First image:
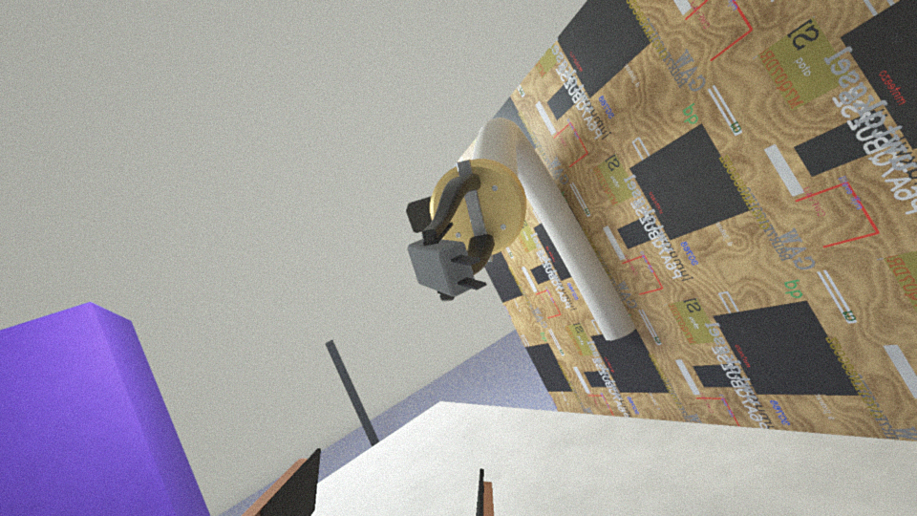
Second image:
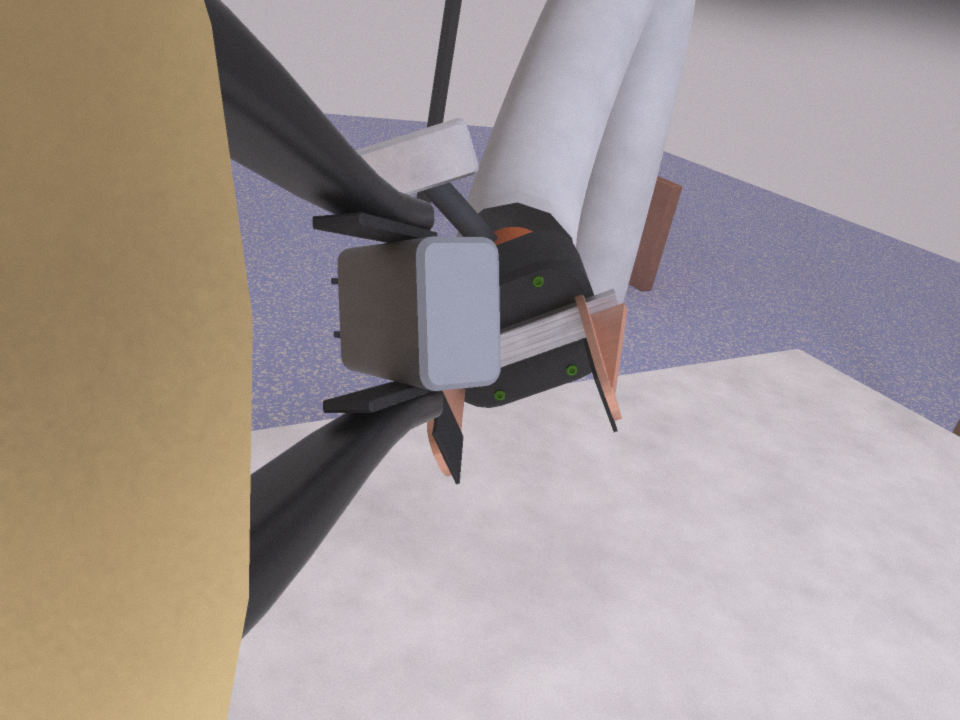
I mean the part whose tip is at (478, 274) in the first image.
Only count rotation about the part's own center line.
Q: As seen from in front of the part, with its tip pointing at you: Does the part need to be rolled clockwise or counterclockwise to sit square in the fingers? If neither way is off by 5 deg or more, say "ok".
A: ok
